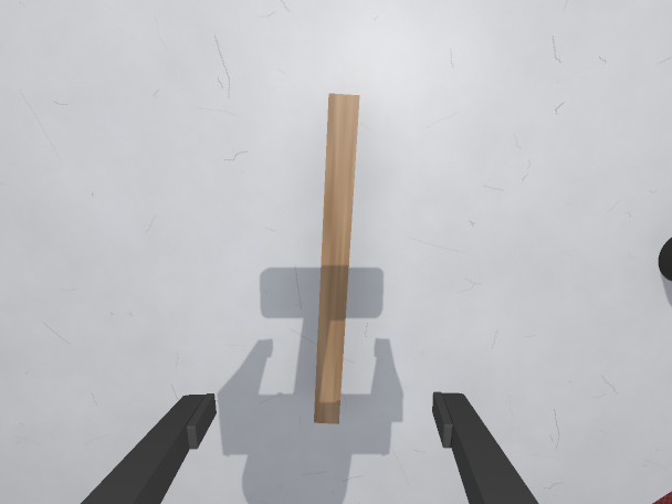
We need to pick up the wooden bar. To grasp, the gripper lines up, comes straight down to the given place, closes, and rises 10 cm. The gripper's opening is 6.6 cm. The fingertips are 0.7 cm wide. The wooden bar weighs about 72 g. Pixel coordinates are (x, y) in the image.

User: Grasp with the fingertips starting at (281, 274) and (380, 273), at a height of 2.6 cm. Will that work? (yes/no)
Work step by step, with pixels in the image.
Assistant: Way in: clear.
The fingers overlap it by 0.3 cm from their tips.
Width at the pads: 1.8 cm
Once gripped, the pads press on it head-on.
Weight: about 72 g
Center of mass: (335, 270), 0.1 cm horizontally from the middle of where it's gripped
The pads can hold that.
Answer: yes
